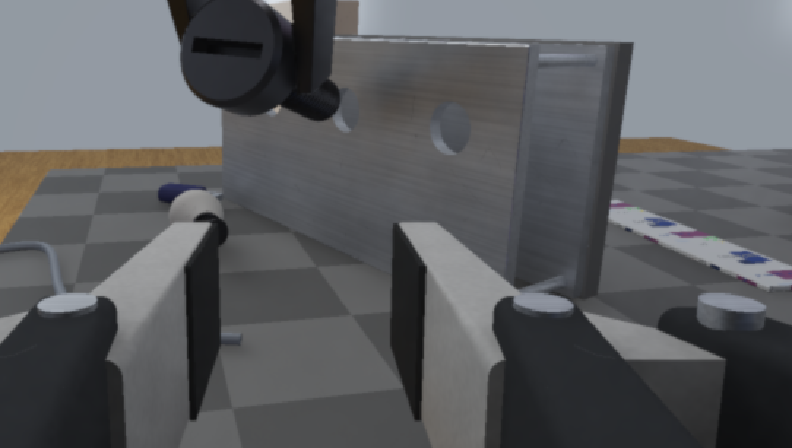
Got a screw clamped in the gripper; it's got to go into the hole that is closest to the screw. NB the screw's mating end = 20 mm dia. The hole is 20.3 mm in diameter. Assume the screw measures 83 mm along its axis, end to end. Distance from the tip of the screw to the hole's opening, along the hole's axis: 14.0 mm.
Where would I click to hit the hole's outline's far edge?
[331, 110]
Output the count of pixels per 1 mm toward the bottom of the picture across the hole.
2.2
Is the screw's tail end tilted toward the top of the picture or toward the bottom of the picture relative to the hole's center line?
up
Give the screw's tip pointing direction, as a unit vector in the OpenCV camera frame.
[0.39, 0.06, 0.92]
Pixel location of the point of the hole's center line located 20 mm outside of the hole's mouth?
[309, 112]
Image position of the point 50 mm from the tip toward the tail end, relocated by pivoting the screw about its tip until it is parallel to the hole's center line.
[219, 105]
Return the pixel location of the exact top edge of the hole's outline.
[344, 87]
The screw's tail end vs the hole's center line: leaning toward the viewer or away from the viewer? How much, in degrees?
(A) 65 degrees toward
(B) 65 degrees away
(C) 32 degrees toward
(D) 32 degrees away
C
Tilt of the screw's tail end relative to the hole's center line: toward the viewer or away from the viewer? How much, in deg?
toward, 32 degrees
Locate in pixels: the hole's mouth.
[345, 109]
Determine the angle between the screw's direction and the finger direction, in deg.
55 degrees
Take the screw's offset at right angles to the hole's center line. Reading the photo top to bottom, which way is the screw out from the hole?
Toward the top
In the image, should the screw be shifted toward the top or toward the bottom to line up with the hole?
Toward the bottom
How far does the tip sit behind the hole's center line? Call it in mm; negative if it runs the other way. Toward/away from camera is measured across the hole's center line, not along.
-0.7
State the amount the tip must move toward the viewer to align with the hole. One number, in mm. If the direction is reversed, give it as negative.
-0.7
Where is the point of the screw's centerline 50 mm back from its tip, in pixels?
[271, 72]
